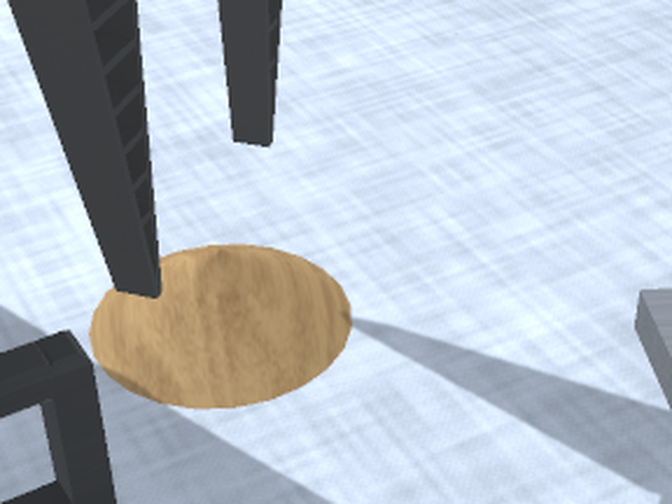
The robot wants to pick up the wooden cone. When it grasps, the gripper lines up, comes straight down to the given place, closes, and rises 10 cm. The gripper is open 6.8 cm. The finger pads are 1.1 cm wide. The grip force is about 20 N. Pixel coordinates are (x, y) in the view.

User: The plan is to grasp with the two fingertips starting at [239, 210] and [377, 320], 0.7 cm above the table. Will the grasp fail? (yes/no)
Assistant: yes
